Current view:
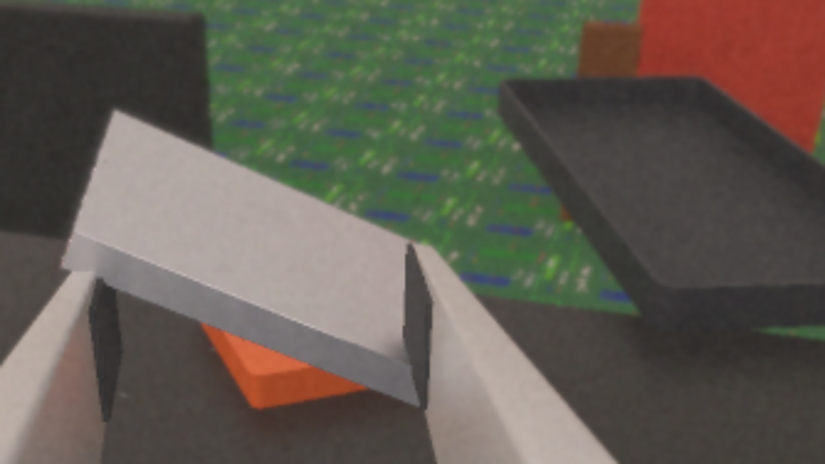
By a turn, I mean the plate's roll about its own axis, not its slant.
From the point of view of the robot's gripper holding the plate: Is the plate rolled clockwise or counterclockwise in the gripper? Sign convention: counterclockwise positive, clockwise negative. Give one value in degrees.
-26

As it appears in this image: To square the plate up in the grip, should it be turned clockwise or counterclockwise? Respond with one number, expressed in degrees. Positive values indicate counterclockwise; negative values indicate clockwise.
26

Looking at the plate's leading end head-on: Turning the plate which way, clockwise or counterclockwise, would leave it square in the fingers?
clockwise
